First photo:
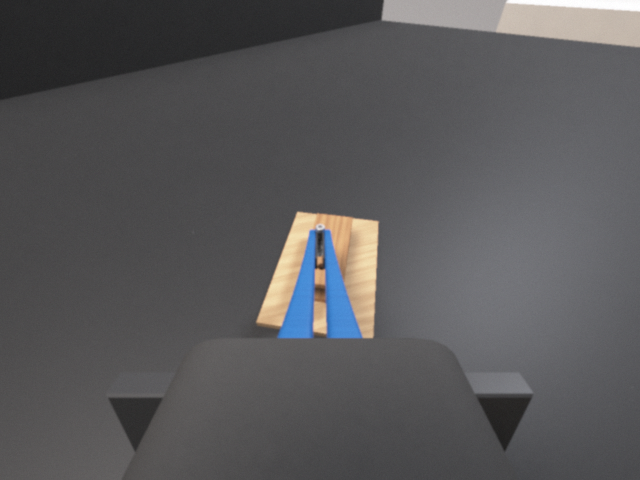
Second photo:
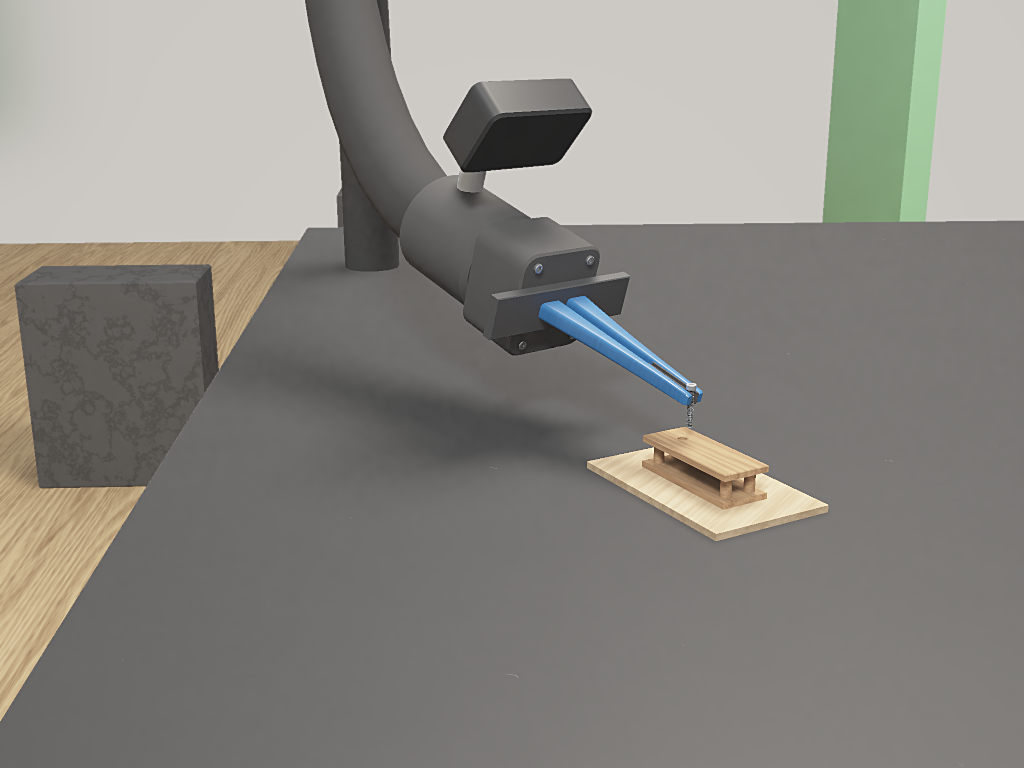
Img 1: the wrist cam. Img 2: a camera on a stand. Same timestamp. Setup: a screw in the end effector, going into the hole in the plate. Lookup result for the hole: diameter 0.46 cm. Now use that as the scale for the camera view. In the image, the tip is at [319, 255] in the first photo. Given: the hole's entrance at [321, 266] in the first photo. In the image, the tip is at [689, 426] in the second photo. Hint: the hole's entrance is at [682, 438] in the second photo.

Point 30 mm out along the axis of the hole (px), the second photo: [685, 375]
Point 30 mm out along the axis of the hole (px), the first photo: [322, 224]
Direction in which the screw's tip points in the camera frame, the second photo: [0.00, 0.95, 0.31]
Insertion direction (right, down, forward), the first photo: [-0.01, 0.73, 0.68]
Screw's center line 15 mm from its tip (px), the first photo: [320, 234]
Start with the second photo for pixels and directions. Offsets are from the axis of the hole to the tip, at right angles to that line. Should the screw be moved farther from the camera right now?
Yes
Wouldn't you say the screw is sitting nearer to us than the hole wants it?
Yes
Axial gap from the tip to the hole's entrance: 6.0 mm
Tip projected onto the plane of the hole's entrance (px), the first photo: [319, 262]
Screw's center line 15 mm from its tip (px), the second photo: [690, 395]
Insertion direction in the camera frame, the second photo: [0.00, 0.96, 0.29]
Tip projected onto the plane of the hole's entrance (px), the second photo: [688, 439]
